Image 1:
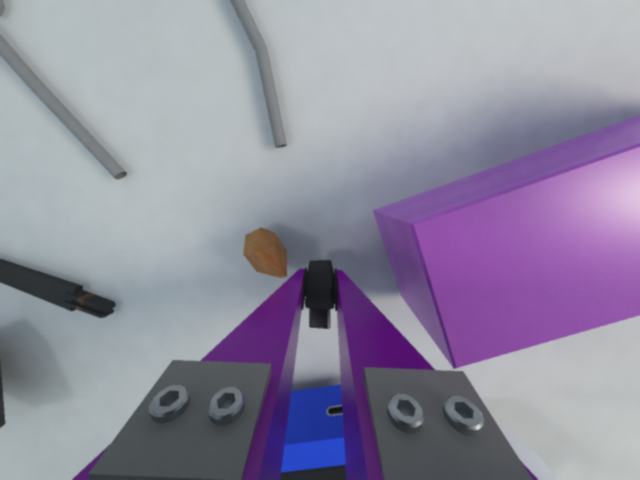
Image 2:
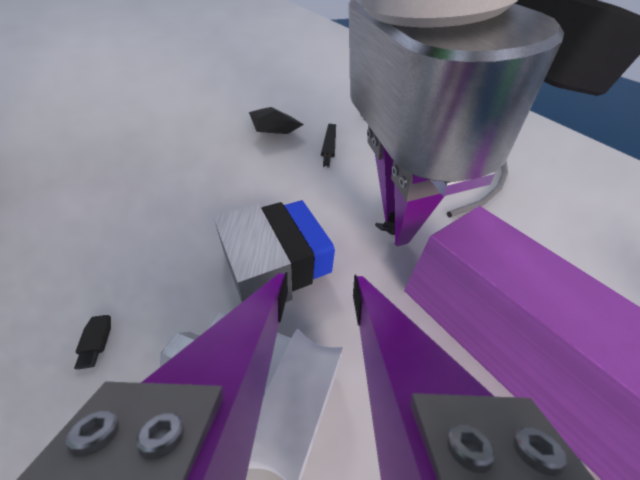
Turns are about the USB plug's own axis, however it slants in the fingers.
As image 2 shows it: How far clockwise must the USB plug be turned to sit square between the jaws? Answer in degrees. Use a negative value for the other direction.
+19.8

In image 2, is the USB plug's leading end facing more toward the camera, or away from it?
Toward

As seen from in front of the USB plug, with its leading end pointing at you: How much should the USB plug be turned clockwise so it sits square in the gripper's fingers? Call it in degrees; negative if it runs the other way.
+19.8

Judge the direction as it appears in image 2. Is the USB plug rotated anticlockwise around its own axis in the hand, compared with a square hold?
Yes

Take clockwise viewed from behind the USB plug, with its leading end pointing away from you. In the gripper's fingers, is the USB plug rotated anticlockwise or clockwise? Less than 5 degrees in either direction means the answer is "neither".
Clockwise
